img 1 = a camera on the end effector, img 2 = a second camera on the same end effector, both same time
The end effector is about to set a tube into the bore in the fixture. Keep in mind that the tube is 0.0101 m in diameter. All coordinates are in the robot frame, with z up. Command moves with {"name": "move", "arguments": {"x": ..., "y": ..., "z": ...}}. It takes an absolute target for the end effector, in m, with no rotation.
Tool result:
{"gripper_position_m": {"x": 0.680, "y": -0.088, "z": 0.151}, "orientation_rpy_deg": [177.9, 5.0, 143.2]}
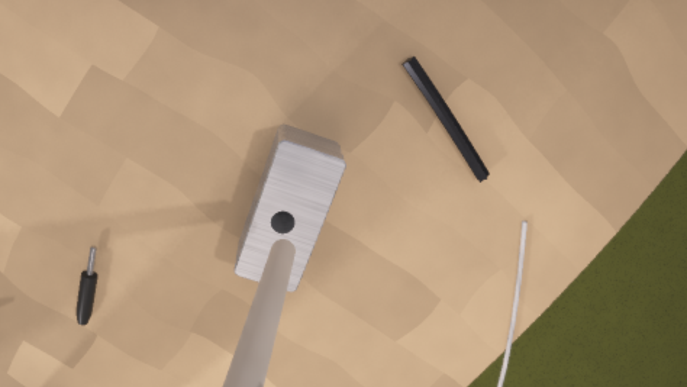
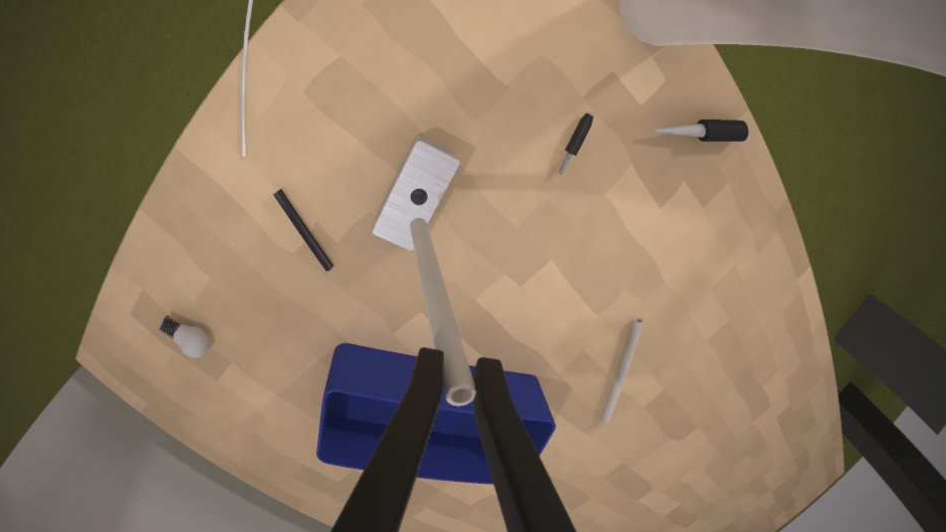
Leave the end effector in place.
{"name": "move", "arguments": {"x": 0.680, "y": -0.088, "z": 0.151}}
